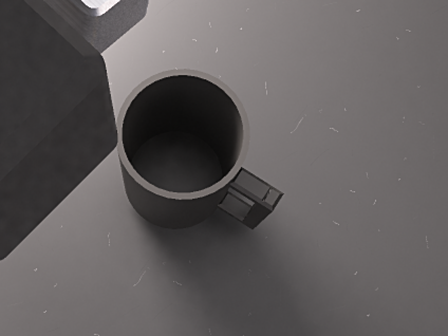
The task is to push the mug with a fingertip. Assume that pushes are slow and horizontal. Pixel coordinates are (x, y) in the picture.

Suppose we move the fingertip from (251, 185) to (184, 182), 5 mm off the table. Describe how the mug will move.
It slides along with almost no turn.
